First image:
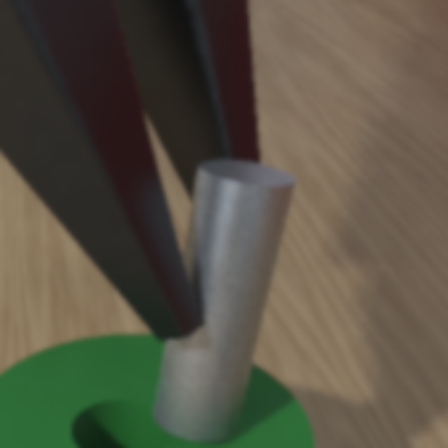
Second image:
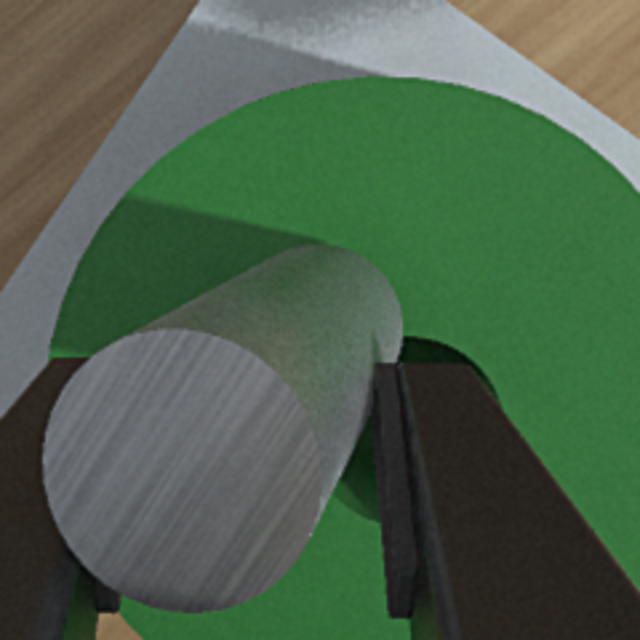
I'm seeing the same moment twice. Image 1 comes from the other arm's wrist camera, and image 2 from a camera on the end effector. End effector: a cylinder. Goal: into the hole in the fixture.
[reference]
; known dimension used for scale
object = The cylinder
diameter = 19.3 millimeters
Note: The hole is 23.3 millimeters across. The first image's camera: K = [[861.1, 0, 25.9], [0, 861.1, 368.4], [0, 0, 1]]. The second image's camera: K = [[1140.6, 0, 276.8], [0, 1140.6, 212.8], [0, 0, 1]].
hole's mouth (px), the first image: [120, 430]
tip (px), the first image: [194, 419]
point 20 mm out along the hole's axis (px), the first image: [121, 359]
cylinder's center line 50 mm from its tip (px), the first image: [239, 208]
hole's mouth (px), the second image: [407, 432]
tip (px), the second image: [319, 326]
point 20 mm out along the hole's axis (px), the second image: [429, 491]
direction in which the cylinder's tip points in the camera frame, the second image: [0.20, -0.07, 0.98]
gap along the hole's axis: 2.1 mm
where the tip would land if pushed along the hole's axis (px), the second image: [318, 322]
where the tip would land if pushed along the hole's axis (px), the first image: [193, 426]

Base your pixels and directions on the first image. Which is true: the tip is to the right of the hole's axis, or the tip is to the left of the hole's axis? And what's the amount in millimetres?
right, 16.7 mm

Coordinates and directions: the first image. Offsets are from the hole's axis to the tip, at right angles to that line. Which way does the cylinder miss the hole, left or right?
right

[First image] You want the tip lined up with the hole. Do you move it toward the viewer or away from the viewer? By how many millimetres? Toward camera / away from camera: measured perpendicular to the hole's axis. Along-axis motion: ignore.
toward, 2.8 mm

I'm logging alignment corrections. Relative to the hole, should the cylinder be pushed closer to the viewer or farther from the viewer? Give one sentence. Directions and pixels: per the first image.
It should be pushed closer to the viewer.

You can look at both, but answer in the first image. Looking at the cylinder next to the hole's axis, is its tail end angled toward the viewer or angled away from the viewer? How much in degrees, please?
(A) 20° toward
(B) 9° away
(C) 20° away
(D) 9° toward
B

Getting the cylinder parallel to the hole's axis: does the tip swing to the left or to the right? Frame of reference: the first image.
right

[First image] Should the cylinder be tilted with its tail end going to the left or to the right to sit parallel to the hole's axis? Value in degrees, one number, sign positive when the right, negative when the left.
-7
